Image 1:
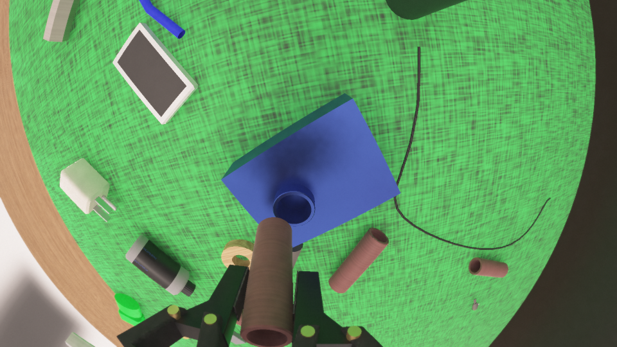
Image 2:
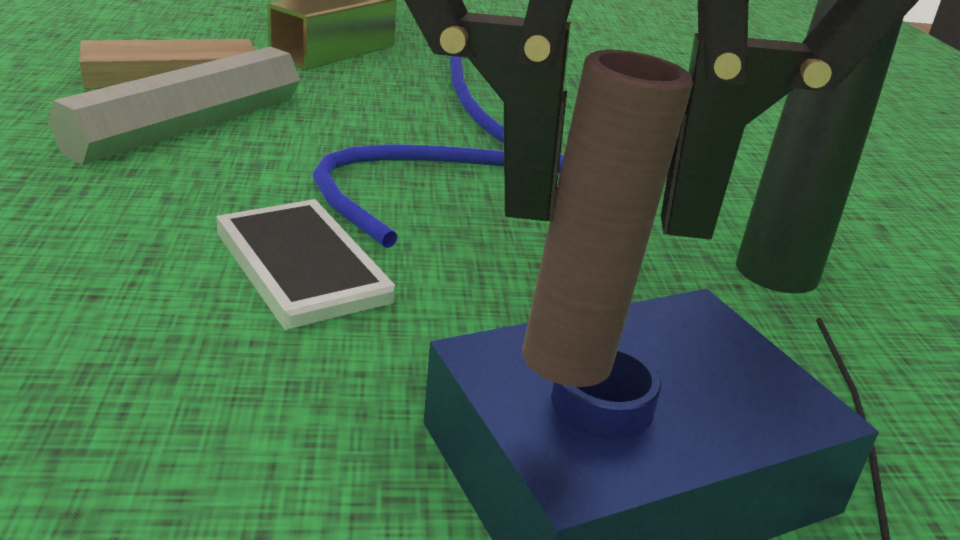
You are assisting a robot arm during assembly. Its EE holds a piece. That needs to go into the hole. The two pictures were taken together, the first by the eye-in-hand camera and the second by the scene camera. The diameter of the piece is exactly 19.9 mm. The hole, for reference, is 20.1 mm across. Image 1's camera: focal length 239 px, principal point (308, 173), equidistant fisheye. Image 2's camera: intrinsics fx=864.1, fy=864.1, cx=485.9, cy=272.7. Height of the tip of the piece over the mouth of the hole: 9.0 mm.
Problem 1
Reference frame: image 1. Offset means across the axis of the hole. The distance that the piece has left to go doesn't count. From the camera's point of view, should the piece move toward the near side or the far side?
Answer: Toward the near side.

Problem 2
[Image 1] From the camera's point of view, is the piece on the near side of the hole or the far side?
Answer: The far side.

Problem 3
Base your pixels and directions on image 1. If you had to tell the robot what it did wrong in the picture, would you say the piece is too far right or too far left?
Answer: I'd say it's too far left.

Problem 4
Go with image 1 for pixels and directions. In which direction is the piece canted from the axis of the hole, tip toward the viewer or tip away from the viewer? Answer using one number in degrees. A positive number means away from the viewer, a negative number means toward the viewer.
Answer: 1

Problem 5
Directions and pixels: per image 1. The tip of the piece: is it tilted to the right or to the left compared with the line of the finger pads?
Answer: left

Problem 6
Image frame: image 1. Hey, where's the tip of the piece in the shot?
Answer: (274, 231)

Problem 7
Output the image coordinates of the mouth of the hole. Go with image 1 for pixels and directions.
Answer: (293, 210)

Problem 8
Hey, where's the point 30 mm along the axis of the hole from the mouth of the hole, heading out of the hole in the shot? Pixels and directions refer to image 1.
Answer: (291, 245)

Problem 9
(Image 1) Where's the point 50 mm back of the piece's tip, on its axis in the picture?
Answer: (268, 305)

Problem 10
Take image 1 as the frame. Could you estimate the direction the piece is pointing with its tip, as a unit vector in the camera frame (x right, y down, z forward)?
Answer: [-0.06, -0.41, 0.91]

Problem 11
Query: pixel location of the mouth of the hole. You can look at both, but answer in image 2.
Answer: (608, 373)

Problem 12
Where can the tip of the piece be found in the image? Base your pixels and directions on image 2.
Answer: (566, 357)

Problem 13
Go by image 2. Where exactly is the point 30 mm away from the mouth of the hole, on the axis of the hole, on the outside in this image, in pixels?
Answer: (632, 262)

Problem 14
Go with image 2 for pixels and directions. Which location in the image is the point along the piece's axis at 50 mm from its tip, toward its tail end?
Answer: (619, 145)

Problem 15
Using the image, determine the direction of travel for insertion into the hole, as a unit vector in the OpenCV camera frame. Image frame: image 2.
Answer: [-0.10, 0.85, 0.51]

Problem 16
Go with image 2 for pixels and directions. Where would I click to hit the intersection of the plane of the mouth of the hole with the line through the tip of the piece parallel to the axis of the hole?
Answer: (561, 390)

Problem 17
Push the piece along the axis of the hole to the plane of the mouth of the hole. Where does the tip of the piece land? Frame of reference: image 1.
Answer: (276, 222)

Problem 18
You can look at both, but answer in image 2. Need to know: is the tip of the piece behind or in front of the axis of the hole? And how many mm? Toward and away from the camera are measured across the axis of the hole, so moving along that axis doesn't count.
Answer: in front, 9.8 mm

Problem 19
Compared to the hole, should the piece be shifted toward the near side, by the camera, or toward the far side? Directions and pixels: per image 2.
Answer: Toward the far side, 9.8 mm.
